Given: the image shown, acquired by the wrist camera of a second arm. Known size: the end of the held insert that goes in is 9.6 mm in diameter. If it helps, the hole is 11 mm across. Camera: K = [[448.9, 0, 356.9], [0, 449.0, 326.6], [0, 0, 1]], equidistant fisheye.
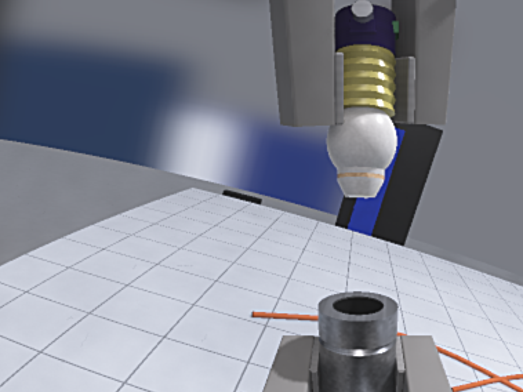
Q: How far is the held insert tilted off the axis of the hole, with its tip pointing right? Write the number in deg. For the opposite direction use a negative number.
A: -1

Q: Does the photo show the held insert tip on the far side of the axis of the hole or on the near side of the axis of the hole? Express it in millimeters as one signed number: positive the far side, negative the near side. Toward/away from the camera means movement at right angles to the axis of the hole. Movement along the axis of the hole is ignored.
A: -0.3

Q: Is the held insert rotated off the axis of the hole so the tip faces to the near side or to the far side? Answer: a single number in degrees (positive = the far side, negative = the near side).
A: -12

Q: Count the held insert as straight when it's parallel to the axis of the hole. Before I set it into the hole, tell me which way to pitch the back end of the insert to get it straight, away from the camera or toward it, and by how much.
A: Toward the camera by 12°

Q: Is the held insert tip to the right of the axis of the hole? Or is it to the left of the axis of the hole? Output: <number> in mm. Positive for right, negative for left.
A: 0.1

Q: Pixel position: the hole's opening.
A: (358, 305)

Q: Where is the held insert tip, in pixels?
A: (359, 196)

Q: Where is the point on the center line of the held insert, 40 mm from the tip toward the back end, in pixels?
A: (365, 21)

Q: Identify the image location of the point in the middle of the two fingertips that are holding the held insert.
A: (364, 122)

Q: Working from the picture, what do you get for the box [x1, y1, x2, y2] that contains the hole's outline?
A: [333, 296, 382, 314]

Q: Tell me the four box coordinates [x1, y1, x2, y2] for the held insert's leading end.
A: [345, 195, 374, 197]

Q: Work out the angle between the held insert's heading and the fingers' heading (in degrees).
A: 17°

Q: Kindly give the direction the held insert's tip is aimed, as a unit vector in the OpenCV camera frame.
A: [-0.03, 0.98, 0.22]

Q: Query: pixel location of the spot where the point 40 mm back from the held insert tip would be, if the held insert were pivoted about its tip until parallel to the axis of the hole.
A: (362, 7)

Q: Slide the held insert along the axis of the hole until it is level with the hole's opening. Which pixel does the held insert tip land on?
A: (358, 305)
